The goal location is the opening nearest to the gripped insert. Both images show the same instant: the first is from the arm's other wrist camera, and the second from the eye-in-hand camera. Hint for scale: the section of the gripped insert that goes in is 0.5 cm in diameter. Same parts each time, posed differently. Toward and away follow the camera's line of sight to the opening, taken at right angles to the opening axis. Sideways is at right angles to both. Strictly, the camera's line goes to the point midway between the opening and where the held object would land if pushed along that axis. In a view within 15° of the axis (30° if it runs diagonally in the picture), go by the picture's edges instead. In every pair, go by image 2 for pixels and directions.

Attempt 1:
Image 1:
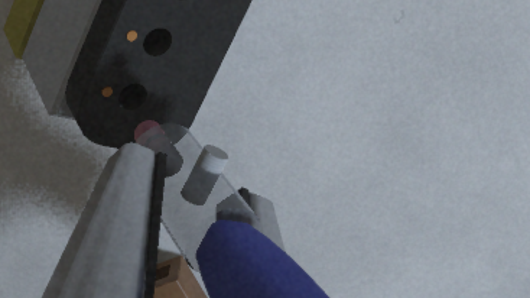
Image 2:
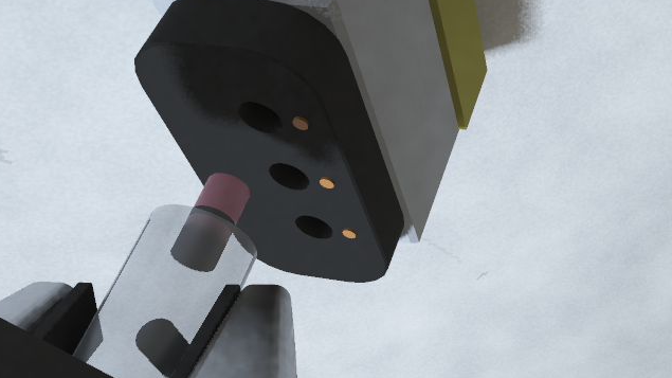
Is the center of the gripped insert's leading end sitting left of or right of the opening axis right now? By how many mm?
1 mm right
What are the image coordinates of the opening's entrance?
(260, 117)
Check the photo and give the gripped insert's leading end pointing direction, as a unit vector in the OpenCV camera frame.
[0.20, -0.80, 0.57]

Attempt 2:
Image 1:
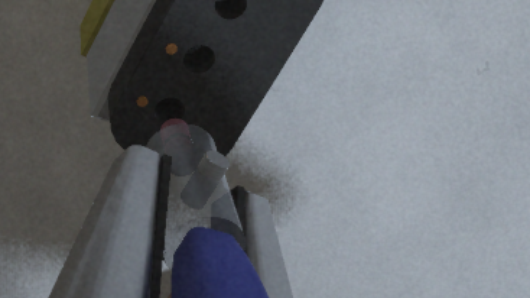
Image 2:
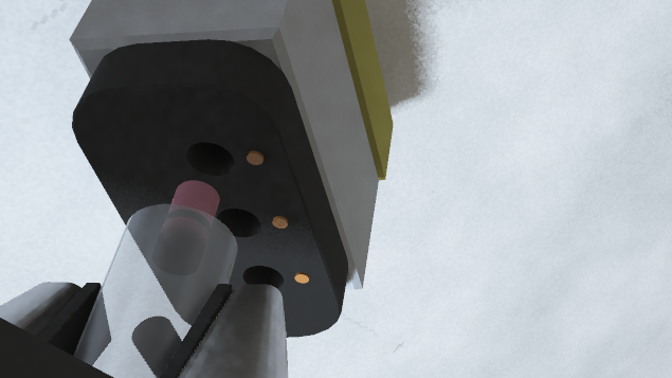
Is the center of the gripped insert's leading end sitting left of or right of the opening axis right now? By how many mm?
0 mm
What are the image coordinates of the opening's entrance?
(210, 159)
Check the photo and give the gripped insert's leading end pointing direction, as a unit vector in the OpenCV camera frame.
[-0.01, -0.73, 0.69]
